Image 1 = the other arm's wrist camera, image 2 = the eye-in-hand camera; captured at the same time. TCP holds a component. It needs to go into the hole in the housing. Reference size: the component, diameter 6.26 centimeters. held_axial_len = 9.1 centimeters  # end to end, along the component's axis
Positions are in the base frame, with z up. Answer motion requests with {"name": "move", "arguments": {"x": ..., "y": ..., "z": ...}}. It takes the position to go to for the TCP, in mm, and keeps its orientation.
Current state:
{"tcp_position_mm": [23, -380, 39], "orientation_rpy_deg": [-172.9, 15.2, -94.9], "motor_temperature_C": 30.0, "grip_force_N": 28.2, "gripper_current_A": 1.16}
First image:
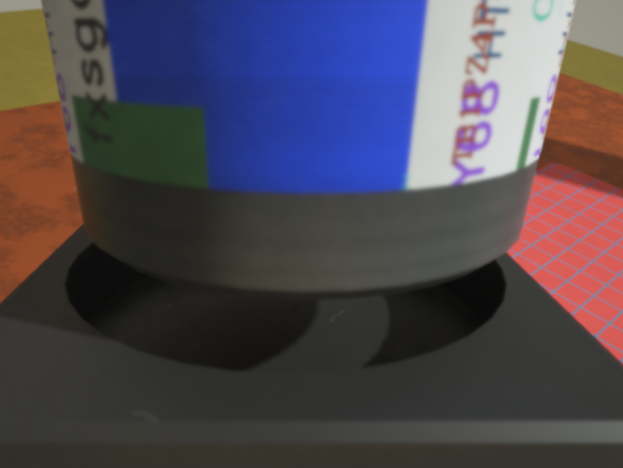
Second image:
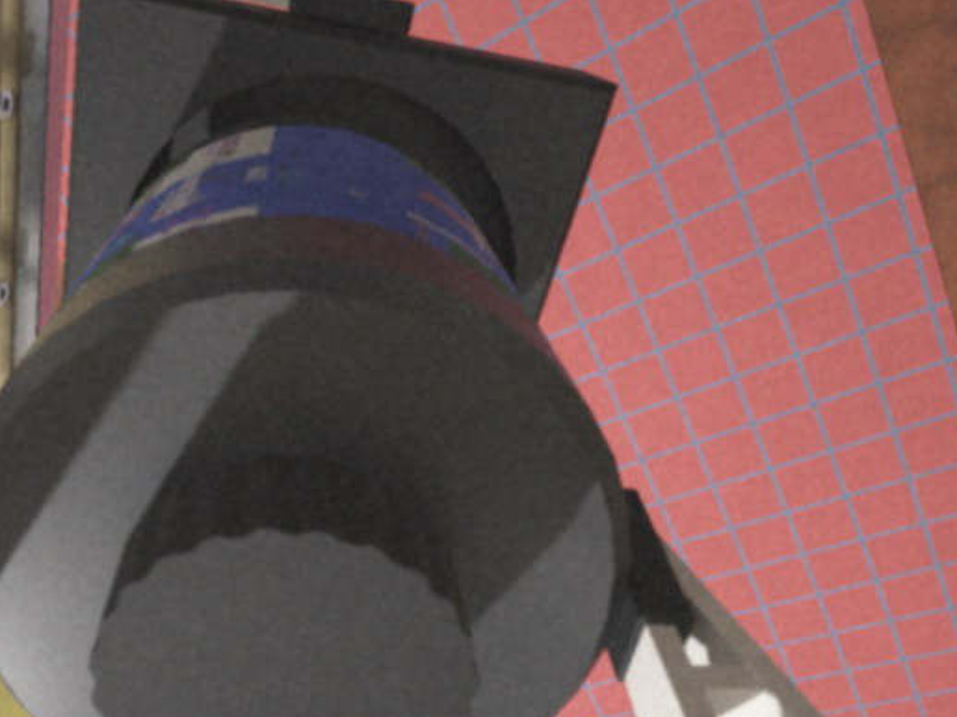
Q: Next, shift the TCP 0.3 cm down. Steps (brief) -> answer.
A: Now at [23, -380, 39]
Move by [0, 0, -3]
x: 23 + 0 = 23
y: -380 + 0 = -380
z: 39 - 3 = 36
So: {"name": "move", "arguments": {"x": 23, "y": -380, "z": 36}}
